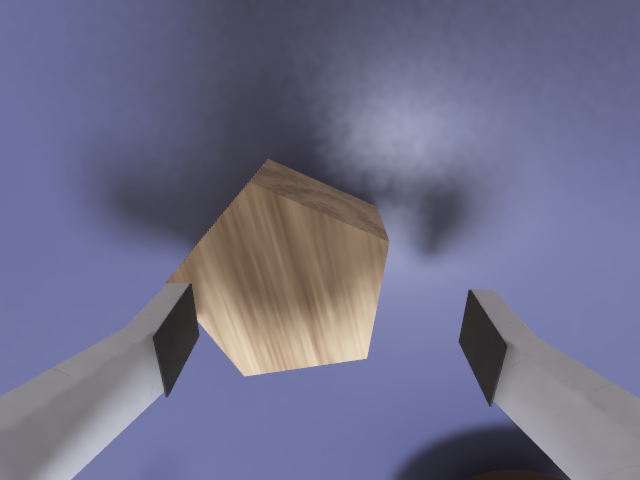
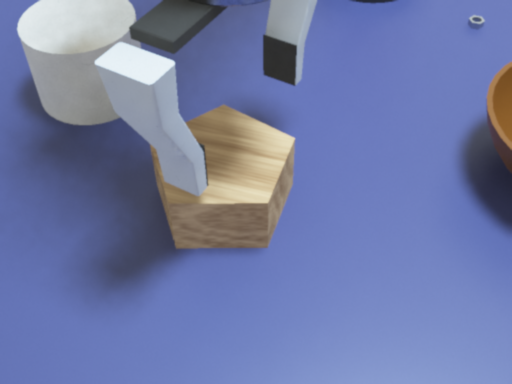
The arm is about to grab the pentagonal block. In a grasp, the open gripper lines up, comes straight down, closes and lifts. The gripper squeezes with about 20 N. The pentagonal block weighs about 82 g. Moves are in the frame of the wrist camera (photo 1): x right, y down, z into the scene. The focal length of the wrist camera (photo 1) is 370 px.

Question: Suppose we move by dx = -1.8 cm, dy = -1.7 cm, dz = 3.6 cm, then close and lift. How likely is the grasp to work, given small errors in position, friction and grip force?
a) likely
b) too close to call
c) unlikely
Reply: a
